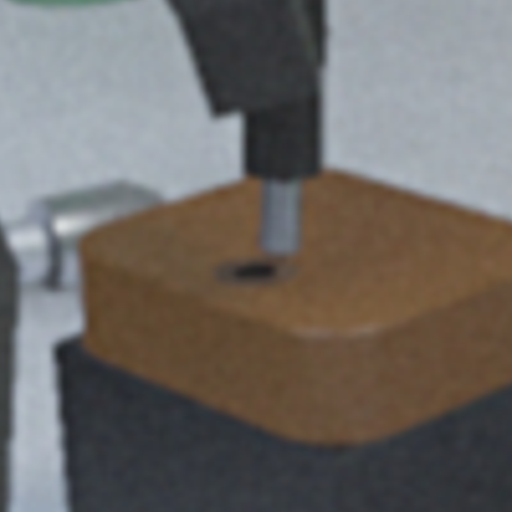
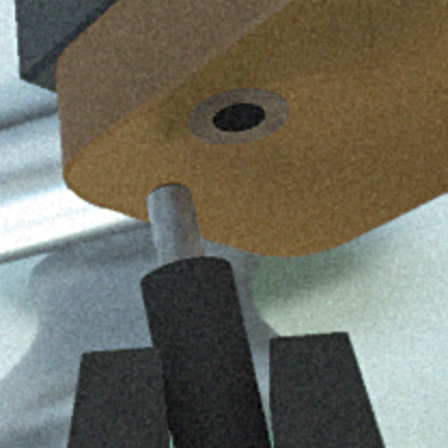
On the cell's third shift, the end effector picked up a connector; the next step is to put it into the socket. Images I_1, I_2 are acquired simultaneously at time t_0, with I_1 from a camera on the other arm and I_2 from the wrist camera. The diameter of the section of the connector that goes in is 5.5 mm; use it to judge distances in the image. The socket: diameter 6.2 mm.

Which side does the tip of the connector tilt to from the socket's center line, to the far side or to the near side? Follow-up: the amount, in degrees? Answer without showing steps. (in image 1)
5 degrees to the near side
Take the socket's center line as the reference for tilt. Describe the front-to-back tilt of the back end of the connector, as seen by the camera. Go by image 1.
Leaning away from the camera
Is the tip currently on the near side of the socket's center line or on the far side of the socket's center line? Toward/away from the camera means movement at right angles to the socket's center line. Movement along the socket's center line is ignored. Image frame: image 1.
Near side
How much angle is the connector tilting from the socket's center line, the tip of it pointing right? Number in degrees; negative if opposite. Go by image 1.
-4
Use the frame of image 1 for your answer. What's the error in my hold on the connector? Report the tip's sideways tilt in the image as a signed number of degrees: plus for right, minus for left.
-4°
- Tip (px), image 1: x=280, y=254
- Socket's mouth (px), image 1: x=255, y=271
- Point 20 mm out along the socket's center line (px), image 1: x=249, y=131
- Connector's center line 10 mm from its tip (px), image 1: x=281, y=179
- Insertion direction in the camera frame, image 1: [0.03, 0.94, 0.35]
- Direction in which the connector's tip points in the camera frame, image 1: [-0.03, 0.97, 0.25]
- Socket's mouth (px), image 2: x=238, y=117
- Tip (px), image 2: x=167, y=189
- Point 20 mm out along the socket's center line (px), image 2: x=258, y=276
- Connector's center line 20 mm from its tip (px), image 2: x=201, y=348
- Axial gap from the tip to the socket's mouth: 6 mm
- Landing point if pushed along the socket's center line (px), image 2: x=162, y=145
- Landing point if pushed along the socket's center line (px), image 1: x=282, y=295
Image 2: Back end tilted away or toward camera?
away
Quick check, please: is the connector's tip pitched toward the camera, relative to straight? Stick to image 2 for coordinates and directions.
Yes
